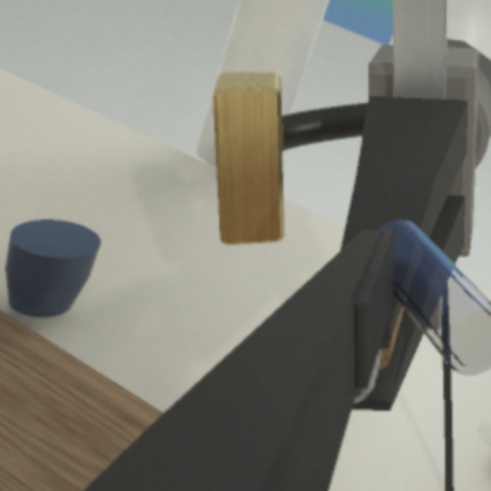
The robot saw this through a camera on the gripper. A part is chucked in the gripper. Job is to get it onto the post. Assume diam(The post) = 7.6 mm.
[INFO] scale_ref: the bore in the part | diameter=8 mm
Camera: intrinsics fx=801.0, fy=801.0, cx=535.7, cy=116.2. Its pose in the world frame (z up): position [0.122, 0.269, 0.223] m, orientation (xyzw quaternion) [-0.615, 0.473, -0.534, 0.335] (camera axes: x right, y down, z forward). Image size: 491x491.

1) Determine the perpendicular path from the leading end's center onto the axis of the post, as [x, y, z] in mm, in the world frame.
[1.4, -1.2, -34.1]
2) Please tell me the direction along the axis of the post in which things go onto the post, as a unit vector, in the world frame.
[1.00, 0.02, 0.04]
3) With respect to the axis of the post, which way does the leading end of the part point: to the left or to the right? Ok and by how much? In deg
Left, 27°
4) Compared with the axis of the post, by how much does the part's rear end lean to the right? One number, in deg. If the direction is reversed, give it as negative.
27
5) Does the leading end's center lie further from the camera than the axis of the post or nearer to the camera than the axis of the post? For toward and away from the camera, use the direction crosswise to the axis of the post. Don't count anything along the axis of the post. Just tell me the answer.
Nearer
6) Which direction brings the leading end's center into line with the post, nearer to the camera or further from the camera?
Further
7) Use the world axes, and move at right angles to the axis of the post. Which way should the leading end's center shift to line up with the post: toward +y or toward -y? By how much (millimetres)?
-y, 1 mm
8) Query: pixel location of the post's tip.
(352, 389)
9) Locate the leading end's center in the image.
(395, 247)
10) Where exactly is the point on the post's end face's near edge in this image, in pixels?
(356, 377)
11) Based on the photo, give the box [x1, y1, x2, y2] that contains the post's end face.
[337, 376, 367, 402]
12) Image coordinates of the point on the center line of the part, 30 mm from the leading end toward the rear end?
(465, 327)
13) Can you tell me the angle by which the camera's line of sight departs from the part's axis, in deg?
32°
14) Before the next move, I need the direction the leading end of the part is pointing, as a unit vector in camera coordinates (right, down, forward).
[-0.49, -0.26, 0.83]
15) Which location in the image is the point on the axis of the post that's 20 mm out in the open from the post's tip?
(330, 459)
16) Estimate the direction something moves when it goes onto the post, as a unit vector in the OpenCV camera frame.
[-0.03, -0.27, 0.96]
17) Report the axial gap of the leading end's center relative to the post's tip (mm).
5 mm
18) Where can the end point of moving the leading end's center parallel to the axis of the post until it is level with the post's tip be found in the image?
(398, 236)
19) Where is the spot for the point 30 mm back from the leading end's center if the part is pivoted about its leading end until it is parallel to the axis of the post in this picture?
(365, 335)
